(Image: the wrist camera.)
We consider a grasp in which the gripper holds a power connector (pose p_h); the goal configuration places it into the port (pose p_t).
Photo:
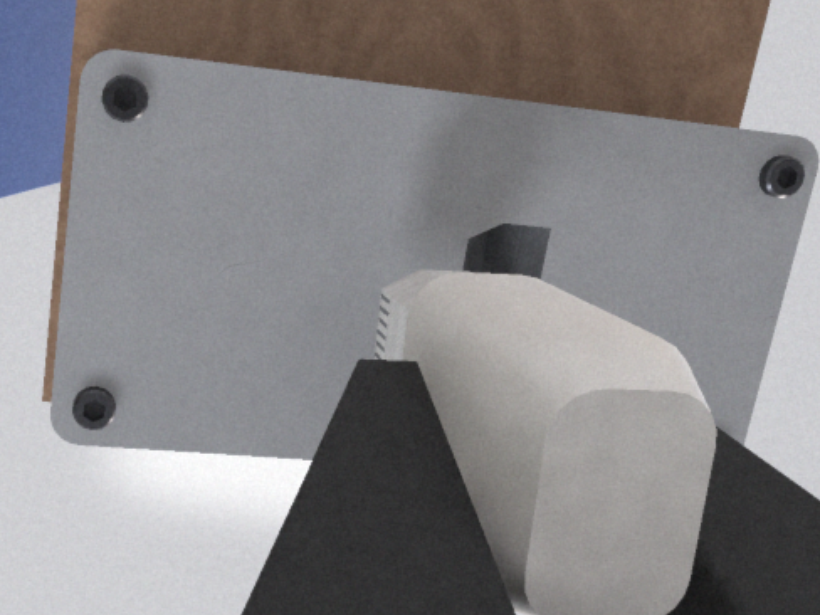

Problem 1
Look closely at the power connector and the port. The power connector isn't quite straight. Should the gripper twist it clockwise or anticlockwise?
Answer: clockwise
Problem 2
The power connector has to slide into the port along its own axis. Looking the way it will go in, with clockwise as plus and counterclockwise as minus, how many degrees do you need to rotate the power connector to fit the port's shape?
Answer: +3°
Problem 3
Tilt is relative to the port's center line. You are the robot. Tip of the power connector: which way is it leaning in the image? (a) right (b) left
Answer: a
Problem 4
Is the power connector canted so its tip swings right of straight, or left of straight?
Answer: Right
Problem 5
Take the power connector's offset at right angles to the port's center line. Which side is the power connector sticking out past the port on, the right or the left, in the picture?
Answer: left
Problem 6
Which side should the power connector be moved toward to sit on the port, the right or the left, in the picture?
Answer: right
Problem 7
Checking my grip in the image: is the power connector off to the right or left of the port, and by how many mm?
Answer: Left, 15 mm
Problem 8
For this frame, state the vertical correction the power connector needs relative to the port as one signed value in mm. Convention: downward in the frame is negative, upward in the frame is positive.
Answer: +3 mm
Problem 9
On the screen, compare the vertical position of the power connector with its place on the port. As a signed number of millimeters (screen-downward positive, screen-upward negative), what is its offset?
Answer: +3 mm
